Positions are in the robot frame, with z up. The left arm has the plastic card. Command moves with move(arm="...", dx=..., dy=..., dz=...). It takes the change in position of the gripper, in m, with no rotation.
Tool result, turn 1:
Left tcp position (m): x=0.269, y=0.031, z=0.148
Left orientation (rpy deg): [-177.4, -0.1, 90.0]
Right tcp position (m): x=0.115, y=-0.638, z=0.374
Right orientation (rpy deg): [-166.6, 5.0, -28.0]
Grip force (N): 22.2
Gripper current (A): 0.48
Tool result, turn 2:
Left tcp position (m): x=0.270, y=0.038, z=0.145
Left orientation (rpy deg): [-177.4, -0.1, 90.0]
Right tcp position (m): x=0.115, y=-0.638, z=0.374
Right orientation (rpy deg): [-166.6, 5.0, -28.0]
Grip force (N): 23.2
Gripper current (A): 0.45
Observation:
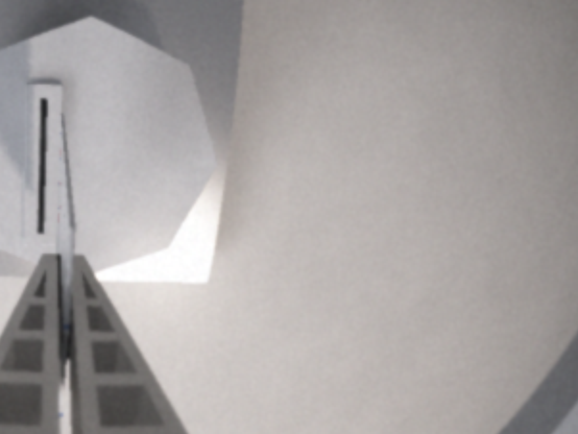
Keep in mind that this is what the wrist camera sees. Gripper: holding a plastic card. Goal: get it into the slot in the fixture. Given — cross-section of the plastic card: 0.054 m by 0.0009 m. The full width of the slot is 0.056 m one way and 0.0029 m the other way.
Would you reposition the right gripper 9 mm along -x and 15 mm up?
move(arm="right", dx=-0.009, dy=0.000, dz=0.015)
